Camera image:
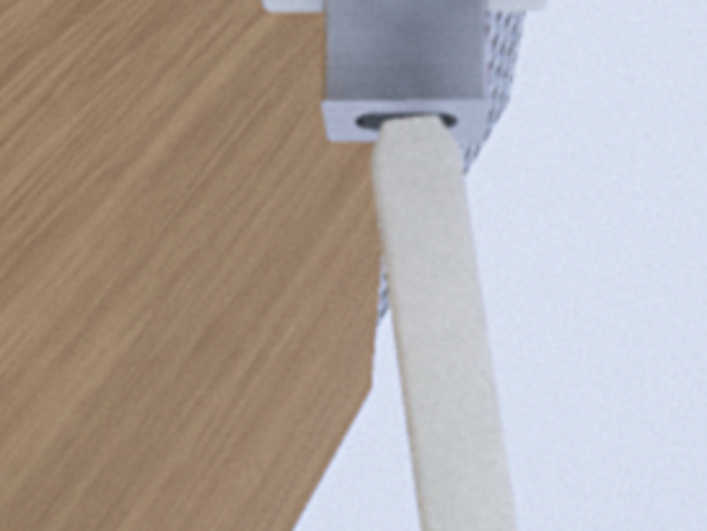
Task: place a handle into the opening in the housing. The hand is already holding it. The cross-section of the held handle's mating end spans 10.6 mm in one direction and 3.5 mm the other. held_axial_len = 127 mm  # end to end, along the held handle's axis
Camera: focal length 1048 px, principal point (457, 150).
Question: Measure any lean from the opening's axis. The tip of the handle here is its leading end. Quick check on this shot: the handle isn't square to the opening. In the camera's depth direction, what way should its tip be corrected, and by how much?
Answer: Away from the camera, 11°

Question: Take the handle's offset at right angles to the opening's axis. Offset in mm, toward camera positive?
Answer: 4.3 mm

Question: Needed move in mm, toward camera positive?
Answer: -4.3 mm

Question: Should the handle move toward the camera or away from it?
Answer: away

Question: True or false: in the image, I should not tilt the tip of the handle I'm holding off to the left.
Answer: True

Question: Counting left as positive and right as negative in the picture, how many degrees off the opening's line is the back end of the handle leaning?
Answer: -8°
